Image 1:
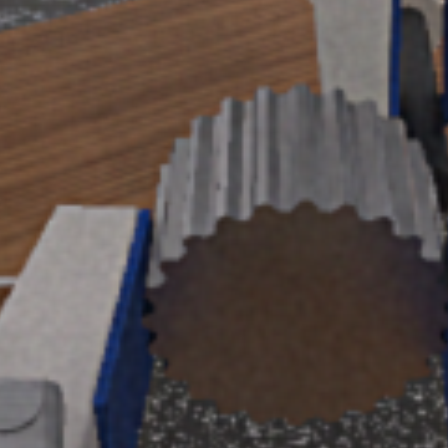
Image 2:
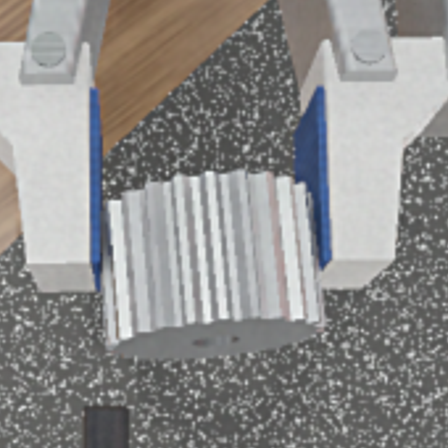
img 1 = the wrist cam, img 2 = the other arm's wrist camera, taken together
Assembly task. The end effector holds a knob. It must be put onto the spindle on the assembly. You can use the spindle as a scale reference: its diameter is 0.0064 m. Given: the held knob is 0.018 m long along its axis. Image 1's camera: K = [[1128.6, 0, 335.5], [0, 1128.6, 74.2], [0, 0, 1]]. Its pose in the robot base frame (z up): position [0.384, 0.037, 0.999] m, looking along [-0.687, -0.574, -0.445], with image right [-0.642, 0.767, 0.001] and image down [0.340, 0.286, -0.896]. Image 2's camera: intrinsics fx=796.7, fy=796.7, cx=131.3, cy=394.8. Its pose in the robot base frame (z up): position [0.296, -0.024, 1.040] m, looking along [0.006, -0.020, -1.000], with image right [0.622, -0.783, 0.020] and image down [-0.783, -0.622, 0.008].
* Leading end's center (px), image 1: (295, 197)
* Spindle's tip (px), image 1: (428, 192)
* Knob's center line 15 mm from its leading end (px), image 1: (299, 299)
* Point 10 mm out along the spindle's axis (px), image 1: (434, 235)
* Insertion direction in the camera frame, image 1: [0.02, -0.35, 0.93]
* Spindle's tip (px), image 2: (106, 407)
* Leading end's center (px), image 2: (214, 341)
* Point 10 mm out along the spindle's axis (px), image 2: (105, 335)
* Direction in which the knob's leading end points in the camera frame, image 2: [0.08, 0.99, -0.11]
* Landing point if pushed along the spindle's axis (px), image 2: (214, 410)
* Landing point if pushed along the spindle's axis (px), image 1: (300, 160)

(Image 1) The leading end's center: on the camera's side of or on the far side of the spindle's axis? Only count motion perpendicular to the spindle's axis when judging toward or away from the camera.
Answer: Camera's side

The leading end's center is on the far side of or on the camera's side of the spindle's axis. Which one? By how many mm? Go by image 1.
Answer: Camera's side, 4.1 mm

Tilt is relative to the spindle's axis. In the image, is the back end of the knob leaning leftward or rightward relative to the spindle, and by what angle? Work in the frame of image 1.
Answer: Rightward, 4°

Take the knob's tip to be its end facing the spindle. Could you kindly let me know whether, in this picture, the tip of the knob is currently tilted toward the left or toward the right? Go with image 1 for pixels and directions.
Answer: The tip is tilted toward the left.

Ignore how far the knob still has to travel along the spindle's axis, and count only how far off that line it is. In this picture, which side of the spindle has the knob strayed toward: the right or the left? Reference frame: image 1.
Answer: It has strayed toward the left.

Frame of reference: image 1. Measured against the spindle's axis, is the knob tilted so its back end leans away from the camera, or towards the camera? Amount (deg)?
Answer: Away, 13°

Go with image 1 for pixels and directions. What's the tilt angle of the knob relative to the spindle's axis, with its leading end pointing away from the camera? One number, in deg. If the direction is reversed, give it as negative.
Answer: -13

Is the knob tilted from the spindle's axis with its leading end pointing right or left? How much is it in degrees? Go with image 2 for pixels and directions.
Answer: Right, 5°

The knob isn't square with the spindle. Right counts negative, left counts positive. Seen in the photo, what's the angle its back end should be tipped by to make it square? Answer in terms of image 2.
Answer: -5°

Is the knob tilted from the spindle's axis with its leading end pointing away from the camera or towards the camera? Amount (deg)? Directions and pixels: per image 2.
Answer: Towards, 12°
